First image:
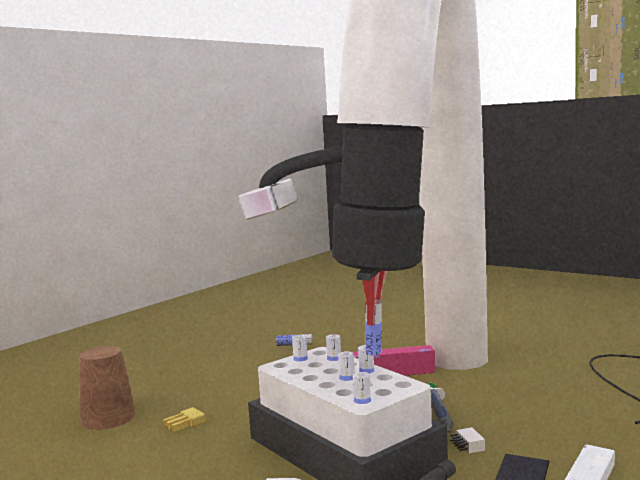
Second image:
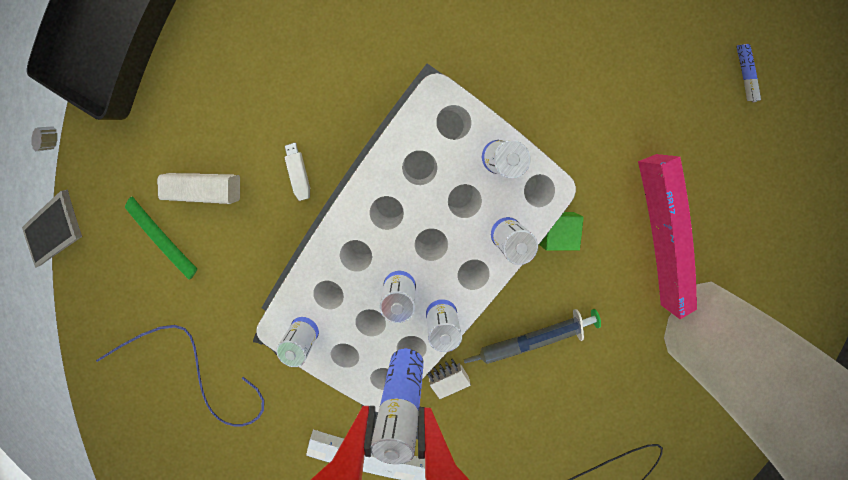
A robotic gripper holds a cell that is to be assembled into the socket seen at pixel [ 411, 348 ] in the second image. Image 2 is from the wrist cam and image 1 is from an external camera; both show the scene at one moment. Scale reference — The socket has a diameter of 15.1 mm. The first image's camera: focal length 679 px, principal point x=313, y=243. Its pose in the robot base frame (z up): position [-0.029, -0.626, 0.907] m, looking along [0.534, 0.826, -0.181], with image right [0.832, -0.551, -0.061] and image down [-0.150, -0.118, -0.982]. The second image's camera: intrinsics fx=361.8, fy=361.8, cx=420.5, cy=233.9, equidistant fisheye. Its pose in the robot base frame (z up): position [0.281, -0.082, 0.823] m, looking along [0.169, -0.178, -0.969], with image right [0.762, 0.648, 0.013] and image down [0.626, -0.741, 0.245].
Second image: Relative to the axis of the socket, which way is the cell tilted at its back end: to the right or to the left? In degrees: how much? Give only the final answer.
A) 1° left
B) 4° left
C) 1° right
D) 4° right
B

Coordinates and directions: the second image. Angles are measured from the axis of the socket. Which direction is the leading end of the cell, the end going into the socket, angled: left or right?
right

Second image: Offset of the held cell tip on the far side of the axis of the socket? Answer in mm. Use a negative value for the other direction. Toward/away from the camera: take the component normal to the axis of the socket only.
-8.8

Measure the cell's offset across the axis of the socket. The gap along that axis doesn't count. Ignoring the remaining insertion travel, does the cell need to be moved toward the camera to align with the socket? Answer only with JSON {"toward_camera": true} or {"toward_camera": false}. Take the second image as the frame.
{"toward_camera": false}

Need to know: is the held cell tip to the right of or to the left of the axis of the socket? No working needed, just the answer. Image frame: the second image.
left

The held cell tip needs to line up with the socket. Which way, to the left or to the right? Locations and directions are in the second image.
right

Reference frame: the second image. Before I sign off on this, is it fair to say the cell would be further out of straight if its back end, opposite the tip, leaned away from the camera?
Yes

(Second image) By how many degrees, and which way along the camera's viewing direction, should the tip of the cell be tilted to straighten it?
4° away from the camera
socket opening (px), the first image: x=384, y=377
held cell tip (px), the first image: x=373, y=352
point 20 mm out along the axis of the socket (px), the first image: x=383, y=356
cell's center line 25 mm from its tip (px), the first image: x=373, y=327
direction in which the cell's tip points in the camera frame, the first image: [0.02, 0.96, 0.27]
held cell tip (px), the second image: x=407, y=361
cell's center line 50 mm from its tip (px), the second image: x=392, y=452
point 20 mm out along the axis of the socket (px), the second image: x=411, y=371
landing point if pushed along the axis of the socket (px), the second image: x=408, y=333
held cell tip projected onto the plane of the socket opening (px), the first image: x=374, y=377

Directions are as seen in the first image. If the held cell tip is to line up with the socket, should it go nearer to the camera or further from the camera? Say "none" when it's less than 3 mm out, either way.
none

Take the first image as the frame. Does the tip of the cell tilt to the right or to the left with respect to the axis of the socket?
left

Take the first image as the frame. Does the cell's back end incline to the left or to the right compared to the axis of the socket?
right
